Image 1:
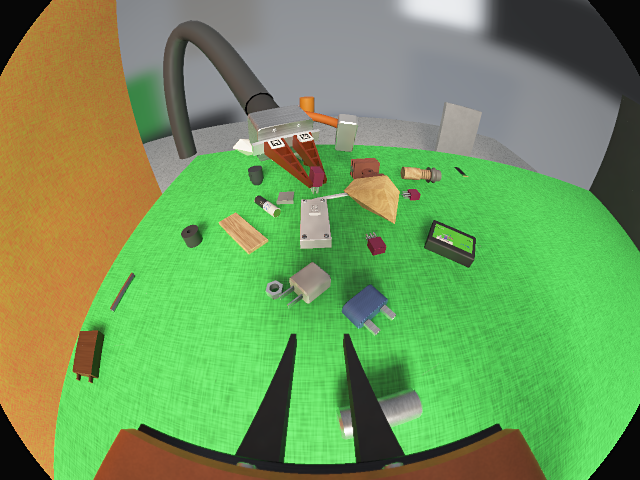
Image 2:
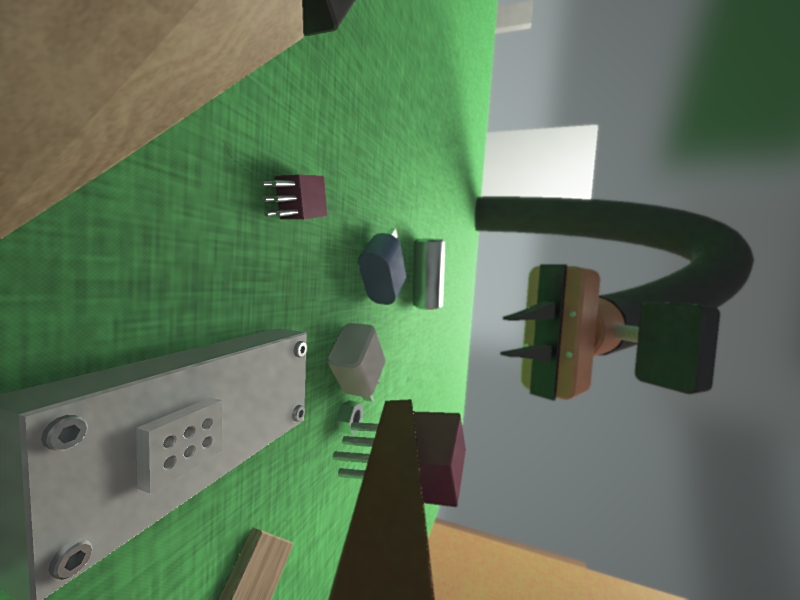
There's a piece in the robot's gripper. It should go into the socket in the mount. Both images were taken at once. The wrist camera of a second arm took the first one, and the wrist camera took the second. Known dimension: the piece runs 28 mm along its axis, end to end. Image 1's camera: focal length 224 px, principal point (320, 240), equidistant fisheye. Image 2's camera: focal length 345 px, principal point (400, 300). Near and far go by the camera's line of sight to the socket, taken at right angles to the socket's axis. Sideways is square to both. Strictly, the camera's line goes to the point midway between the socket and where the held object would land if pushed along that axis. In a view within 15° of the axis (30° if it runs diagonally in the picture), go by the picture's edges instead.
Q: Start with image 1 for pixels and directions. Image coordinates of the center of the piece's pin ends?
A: (313, 190)
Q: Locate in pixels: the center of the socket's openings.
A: (314, 208)
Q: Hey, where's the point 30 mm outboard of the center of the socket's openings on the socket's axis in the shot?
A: (313, 188)
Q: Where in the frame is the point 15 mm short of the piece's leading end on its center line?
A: (315, 179)
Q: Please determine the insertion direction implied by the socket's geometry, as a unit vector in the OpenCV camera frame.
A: [0.01, 0.71, 0.70]
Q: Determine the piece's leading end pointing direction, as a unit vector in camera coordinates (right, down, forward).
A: [-0.15, 0.70, 0.70]
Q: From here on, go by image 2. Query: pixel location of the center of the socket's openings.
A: (189, 442)
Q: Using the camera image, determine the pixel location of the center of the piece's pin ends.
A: (346, 448)
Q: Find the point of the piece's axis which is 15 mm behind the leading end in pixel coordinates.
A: (403, 452)
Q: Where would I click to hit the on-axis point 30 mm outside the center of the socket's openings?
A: (292, 472)
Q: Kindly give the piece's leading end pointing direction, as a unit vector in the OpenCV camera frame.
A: [-0.94, 0.07, 0.32]
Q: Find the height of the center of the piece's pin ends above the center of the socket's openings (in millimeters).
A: 35.8
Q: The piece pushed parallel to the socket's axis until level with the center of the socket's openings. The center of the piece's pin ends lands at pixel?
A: (233, 419)
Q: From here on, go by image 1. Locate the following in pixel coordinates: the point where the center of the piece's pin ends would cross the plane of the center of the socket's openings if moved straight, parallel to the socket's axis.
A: (314, 214)
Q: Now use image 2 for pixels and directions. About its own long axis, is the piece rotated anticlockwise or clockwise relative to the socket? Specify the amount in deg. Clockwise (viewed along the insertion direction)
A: 16° anticlockwise
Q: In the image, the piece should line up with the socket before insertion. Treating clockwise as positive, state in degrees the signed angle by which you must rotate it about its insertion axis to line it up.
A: +16°
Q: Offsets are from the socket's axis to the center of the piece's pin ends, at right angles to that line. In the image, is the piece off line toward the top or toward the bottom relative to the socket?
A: Toward the top
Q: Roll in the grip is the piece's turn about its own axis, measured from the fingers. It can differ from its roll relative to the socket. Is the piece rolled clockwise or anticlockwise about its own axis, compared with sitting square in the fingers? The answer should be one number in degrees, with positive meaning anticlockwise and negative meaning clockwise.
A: -12
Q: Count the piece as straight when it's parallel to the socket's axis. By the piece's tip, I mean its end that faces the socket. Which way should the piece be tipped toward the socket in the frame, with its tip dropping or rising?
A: rising
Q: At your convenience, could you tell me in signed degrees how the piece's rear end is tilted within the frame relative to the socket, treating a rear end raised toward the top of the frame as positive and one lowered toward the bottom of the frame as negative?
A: +8°
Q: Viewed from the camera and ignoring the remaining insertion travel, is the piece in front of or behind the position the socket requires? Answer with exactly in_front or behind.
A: behind
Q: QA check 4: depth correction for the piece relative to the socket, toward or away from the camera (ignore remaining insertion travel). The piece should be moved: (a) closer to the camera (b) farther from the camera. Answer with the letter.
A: a
